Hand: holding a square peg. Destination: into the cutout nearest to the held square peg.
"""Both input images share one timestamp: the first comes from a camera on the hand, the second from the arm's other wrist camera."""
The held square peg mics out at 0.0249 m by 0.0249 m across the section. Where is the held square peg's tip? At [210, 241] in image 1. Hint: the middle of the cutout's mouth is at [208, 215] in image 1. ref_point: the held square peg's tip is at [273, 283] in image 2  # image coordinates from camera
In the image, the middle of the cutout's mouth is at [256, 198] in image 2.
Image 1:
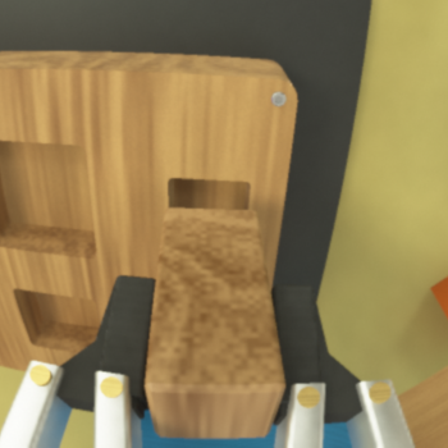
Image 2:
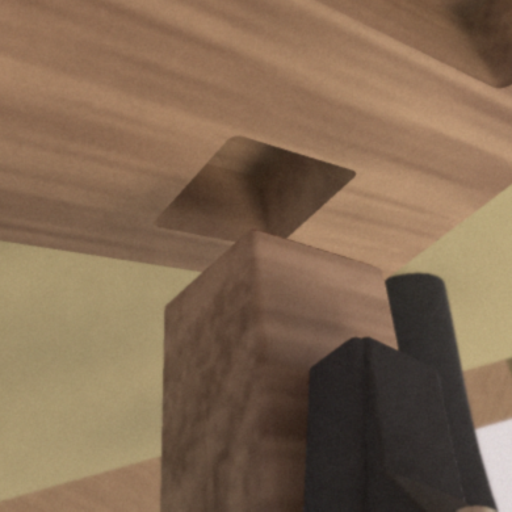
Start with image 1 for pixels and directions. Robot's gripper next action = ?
Tilt the square peg's back end 2 degrees to the left and 6 degrees toward the viewer, pivoting on its leading end. Move the square peg 1 mm to the left and 1 mm away from the viewer. Then push it straight in.
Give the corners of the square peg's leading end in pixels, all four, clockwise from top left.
[169, 208], [253, 211], [246, 269], [171, 267]
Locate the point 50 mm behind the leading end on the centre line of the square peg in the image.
[213, 402]
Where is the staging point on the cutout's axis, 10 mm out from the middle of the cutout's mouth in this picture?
[206, 233]
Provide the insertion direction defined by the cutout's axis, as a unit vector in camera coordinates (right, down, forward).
[-0.04, -0.37, 0.93]
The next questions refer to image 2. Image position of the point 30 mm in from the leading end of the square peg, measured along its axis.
[291, 489]
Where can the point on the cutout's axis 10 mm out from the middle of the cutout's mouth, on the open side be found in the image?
[266, 250]
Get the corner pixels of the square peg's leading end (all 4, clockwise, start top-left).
[172, 300], [252, 228], [373, 265], [289, 326]
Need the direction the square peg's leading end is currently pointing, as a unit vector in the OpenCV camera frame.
[-0.14, -0.77, 0.62]
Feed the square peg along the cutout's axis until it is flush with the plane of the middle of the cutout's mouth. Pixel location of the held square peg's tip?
[256, 203]
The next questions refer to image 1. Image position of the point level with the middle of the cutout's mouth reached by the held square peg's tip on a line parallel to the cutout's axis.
[211, 213]
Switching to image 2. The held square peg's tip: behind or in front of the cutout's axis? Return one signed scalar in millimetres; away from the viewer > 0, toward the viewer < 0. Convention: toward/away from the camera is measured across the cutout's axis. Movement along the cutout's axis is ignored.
+1
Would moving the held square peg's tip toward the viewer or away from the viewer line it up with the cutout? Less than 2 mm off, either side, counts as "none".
none
